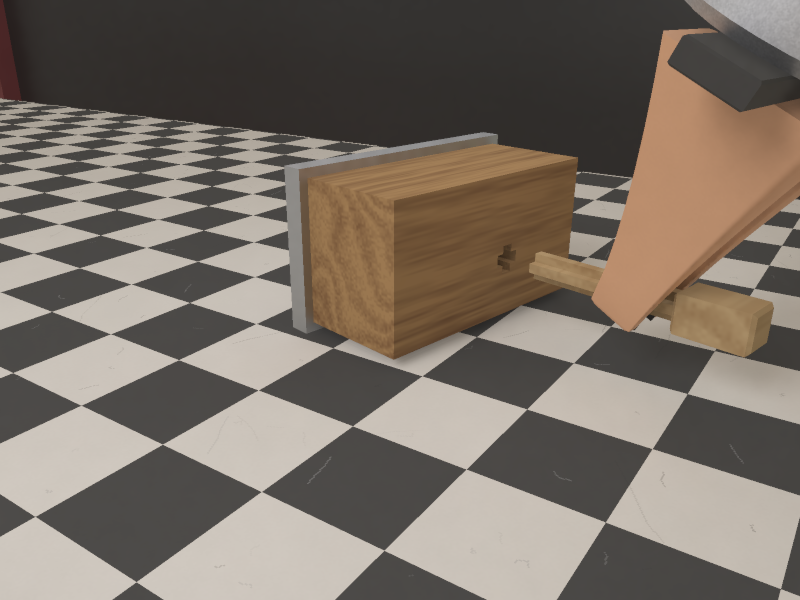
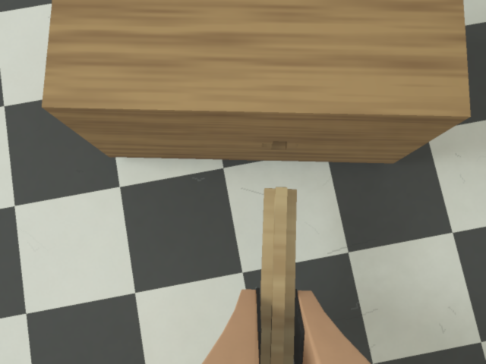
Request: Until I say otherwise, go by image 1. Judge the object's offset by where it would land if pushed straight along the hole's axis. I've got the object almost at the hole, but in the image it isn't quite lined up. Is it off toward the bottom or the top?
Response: top
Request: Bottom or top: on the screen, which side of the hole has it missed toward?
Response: top
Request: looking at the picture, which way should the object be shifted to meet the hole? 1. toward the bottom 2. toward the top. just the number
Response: 1
